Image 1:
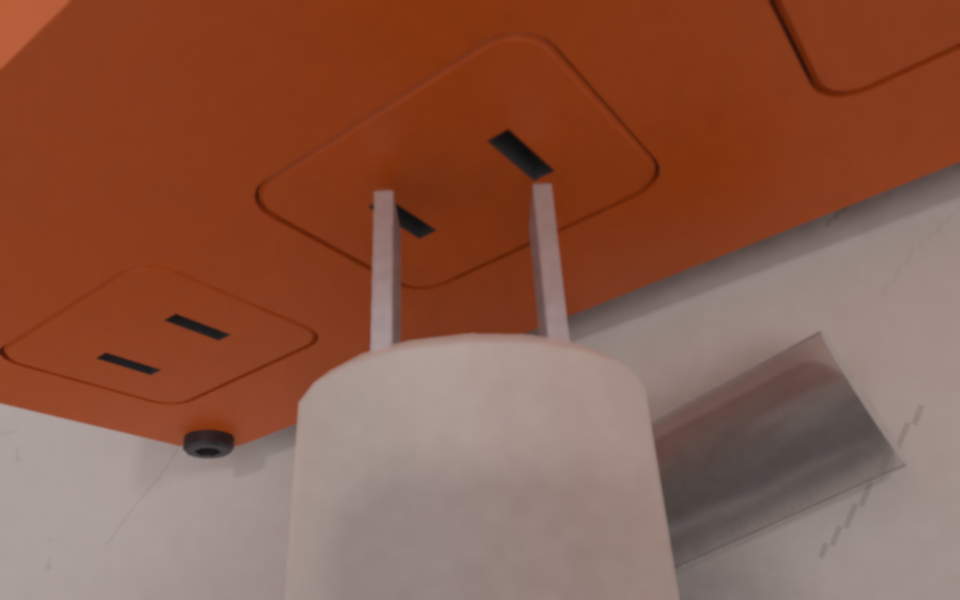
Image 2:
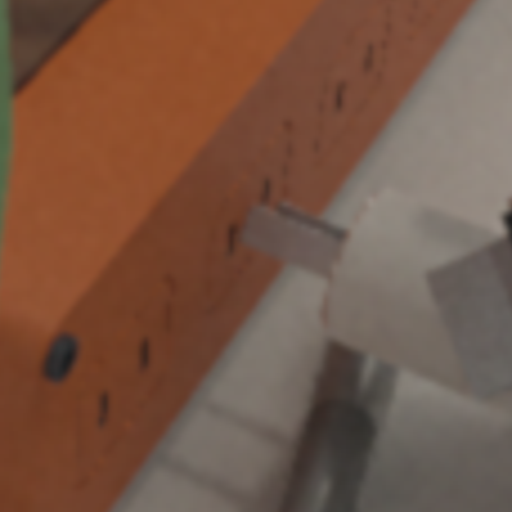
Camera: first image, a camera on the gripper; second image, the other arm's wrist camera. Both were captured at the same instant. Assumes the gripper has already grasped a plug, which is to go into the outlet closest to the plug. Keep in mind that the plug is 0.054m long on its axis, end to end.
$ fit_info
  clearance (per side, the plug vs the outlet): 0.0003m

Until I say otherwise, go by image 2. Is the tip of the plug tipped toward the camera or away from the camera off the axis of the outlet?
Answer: away
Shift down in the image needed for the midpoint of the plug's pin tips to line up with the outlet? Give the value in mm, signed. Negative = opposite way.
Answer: -0.1
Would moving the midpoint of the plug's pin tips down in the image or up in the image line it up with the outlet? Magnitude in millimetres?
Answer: up, 0.1 mm
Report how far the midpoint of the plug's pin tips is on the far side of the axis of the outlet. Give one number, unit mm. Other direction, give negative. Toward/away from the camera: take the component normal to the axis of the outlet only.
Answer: 0.2
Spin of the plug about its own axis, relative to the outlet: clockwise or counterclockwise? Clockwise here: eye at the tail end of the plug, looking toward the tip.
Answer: clockwise
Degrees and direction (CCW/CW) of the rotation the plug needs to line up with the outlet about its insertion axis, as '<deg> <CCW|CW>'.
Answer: 35.8 CCW
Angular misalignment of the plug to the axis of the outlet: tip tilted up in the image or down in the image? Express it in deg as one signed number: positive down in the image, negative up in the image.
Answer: -1.2
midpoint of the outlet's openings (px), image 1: (459, 189)
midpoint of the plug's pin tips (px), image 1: (463, 206)
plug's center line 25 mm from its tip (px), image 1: (477, 507)
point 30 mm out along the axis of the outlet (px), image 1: (492, 554)
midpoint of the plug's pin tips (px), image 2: (259, 220)
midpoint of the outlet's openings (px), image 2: (249, 216)
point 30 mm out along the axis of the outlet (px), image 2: (418, 283)
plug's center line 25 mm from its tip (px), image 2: (397, 279)
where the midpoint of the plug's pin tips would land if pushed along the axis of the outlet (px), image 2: (249, 217)
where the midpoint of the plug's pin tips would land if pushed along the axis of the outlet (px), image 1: (462, 189)
